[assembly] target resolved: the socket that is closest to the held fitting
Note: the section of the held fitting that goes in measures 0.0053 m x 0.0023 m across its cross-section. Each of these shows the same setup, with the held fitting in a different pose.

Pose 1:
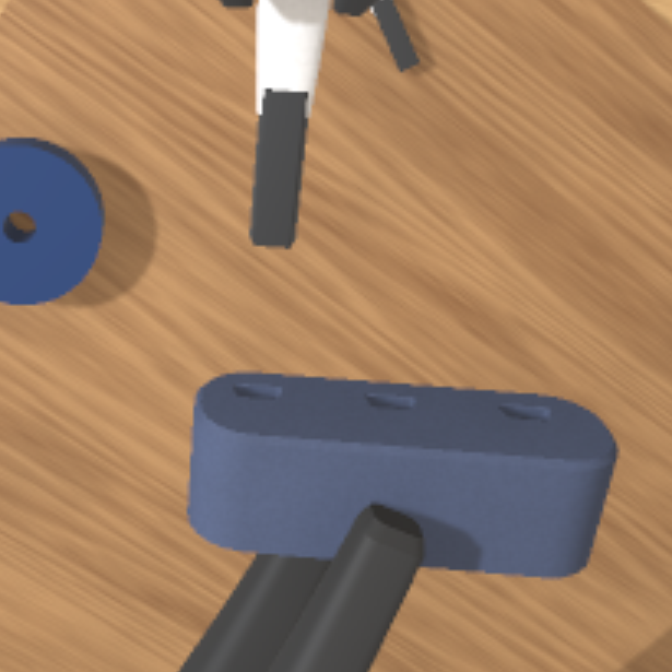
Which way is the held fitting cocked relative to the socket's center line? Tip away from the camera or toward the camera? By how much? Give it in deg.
Away, 7 degrees

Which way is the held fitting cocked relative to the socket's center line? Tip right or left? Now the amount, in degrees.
0 degrees

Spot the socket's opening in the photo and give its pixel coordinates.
(257, 391)

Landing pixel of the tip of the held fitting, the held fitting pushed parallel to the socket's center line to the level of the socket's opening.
(256, 406)

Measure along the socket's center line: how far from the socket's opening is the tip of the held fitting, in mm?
21.6 mm

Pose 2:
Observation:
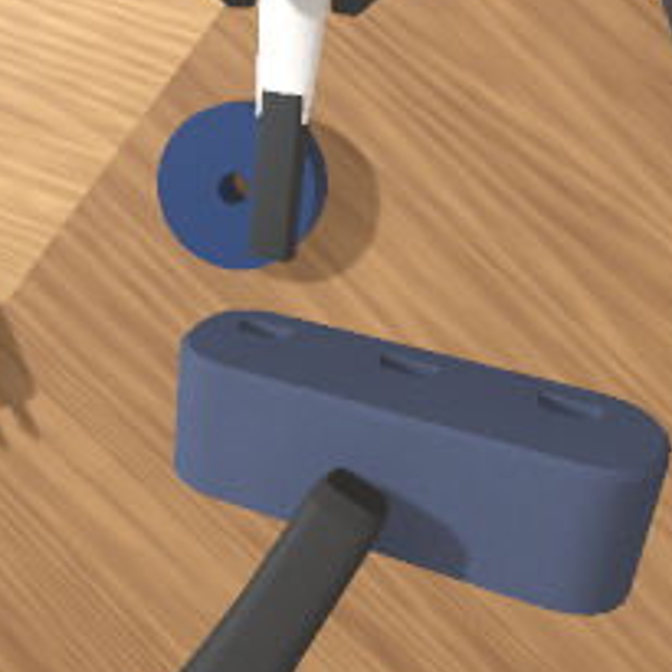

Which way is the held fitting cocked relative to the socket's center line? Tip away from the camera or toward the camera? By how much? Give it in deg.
0 degrees

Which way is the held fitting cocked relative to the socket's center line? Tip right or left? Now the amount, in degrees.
0 degrees

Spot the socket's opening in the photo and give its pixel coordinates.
(263, 329)

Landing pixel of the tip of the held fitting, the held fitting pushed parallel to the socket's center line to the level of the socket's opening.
(263, 329)

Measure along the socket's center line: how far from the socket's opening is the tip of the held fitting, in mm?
9.0 mm

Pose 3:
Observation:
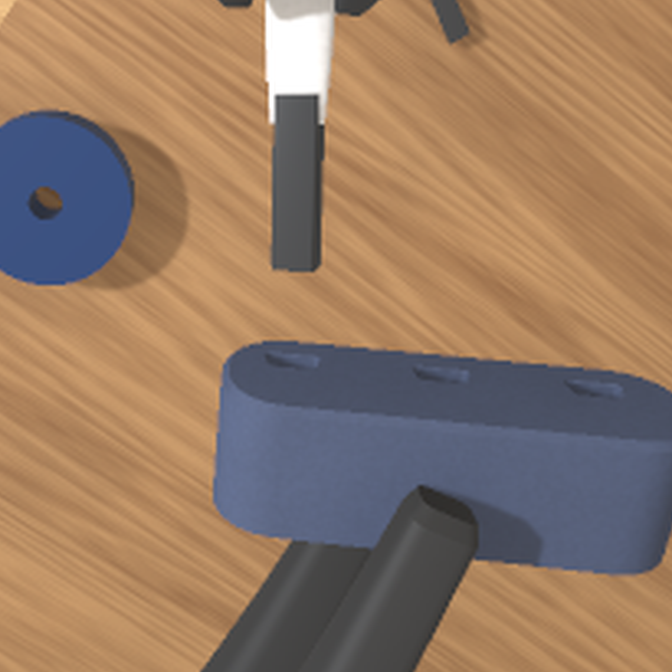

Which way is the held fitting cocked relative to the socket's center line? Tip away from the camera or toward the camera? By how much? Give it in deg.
Toward, 8 degrees

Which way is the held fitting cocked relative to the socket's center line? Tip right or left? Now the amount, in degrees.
Right, 4 degrees

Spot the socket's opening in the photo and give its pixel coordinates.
(292, 360)

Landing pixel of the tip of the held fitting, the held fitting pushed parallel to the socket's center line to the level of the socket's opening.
(283, 372)

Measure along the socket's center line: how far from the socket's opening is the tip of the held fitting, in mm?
12.4 mm
